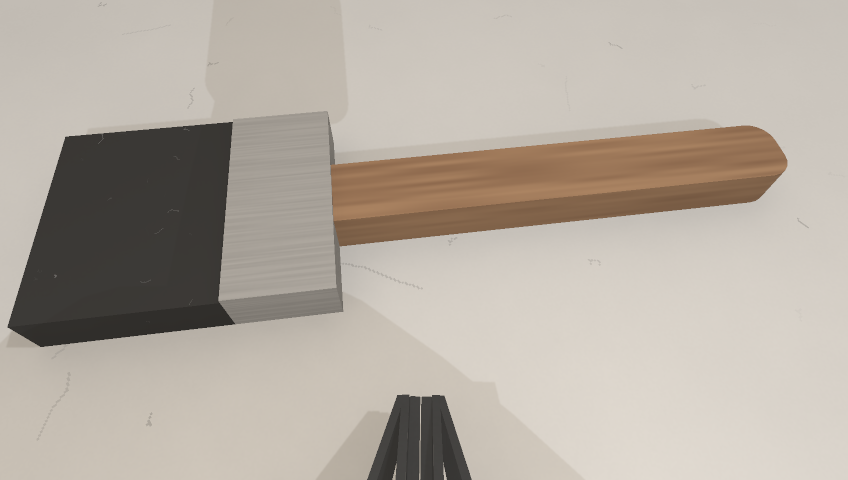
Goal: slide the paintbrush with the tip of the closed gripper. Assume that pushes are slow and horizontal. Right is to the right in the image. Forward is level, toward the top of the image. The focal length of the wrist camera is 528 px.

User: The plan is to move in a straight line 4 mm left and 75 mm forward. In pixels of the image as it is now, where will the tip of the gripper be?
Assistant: (407, 138)

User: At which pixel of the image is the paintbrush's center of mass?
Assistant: (339, 204)

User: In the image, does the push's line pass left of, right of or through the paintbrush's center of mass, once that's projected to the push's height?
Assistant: Right of it

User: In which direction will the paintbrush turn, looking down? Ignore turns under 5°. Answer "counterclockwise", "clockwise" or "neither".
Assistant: counterclockwise

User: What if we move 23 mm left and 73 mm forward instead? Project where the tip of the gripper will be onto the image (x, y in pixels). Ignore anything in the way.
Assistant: (337, 145)

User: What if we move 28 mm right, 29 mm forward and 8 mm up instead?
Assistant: (547, 267)
